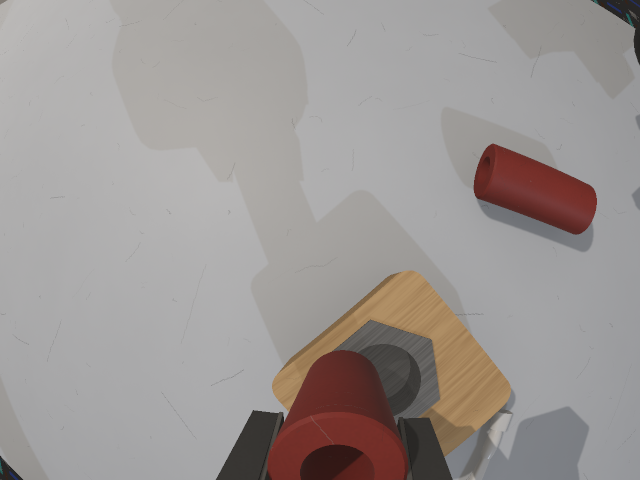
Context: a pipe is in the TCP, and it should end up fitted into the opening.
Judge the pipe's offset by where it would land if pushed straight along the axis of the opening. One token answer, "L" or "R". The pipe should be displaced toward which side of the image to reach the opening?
R
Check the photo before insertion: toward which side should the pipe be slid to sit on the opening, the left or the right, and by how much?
The right, 14.8 mm
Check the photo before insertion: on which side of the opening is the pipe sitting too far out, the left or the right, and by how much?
The left, 14.8 mm
